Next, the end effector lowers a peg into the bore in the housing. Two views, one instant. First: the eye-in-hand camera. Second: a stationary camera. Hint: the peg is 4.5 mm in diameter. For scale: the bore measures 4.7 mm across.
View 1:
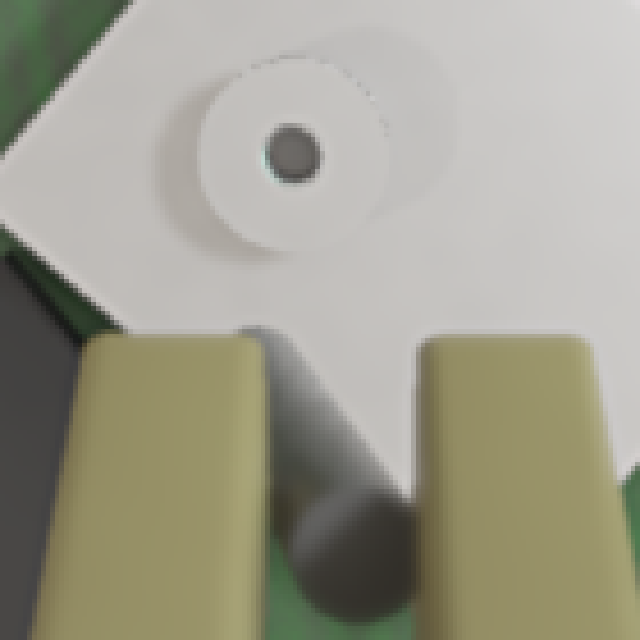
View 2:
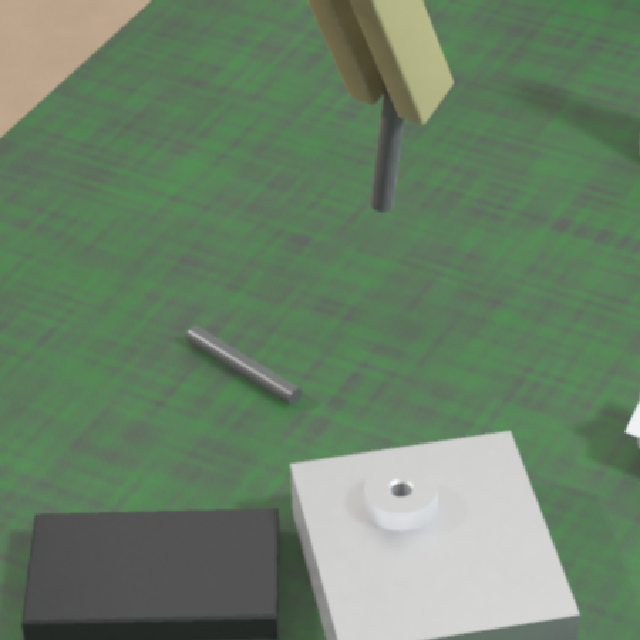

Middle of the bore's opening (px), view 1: (293, 156)
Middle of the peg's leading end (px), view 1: (256, 371)
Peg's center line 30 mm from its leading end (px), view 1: (338, 516)
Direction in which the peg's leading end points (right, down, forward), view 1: [-0.13, -0.17, 0.98]
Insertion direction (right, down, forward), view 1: [0.00, -0.17, 0.98]
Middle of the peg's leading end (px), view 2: (381, 204)
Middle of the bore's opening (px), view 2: (400, 488)
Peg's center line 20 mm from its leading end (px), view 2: (391, 122)
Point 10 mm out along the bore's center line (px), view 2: (400, 453)
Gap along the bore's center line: 77.8 mm
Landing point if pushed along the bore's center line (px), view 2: (387, 500)
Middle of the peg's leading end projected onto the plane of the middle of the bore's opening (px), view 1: (292, 213)
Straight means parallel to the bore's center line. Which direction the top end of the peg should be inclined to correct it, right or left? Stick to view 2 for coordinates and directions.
It should be inclined to the left.
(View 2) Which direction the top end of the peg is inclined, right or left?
It is inclined to the right.
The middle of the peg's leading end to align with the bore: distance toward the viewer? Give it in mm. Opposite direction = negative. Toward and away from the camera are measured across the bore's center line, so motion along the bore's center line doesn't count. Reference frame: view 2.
-3.7
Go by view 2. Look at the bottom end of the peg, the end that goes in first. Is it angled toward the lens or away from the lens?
away
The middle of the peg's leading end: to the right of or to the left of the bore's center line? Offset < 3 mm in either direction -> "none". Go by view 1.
none
